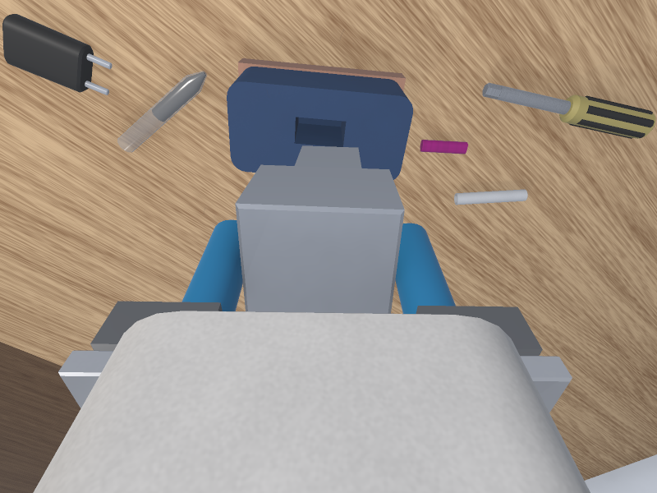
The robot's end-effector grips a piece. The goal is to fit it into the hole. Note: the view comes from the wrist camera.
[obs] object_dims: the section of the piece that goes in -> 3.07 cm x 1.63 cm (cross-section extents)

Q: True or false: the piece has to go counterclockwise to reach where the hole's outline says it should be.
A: False.
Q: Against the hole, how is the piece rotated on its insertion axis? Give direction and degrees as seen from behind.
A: Anticlockwise 3.6°
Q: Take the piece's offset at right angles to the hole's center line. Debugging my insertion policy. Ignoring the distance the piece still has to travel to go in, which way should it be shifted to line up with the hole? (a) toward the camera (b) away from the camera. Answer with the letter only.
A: a
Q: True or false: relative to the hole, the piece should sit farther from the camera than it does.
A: False
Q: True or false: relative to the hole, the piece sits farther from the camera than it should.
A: True
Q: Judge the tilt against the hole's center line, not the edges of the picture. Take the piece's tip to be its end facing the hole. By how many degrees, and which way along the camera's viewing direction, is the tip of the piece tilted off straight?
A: 7.2° away from the camera
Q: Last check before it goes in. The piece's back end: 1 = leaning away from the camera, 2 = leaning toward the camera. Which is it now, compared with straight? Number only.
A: 2
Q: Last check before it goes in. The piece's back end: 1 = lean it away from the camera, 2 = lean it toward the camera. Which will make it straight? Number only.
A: 1
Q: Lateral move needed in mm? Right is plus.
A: -6 mm
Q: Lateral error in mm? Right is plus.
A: 6 mm
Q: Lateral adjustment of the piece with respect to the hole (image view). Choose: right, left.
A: Left
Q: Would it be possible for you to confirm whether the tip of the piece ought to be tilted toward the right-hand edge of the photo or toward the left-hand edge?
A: It ought to be tilted toward the left-hand edge.
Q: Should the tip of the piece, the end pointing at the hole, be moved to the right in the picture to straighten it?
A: No
